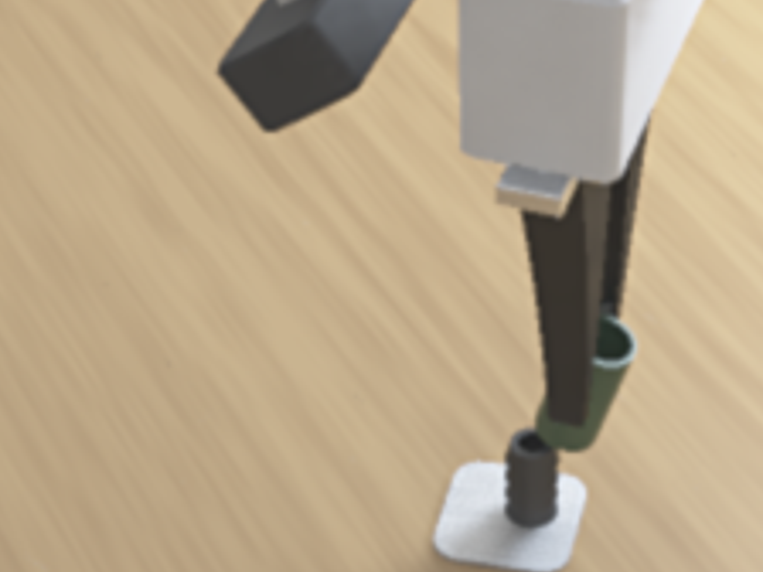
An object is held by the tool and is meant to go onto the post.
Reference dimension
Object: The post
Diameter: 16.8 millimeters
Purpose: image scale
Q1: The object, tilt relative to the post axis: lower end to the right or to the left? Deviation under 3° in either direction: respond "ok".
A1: Left
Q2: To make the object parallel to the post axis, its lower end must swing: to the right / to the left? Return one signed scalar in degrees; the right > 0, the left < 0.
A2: 15
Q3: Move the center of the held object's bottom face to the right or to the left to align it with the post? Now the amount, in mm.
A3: 9.9 mm left
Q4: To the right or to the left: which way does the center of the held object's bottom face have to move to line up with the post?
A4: Left
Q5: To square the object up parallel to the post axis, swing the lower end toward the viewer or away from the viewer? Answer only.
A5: Toward
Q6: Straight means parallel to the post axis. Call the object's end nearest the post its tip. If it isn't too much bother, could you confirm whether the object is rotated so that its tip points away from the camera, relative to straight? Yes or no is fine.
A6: Yes
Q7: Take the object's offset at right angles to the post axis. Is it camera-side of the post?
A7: No.
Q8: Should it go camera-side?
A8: Yes.
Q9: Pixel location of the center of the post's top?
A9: x=532, y=442
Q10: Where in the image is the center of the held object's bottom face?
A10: x=565, y=427
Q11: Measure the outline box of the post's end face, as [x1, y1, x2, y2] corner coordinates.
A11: [510, 427, 554, 457]
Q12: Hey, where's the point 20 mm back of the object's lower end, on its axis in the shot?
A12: x=584, y=383
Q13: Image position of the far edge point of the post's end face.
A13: x=532, y=427
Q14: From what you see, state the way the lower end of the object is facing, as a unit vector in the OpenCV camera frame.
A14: [-0.21, 0.62, 0.76]
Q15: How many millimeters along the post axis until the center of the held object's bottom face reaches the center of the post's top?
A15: 3.0 mm
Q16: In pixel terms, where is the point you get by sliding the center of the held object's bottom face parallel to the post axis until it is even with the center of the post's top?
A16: x=565, y=434
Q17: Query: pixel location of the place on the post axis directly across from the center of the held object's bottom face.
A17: x=532, y=435
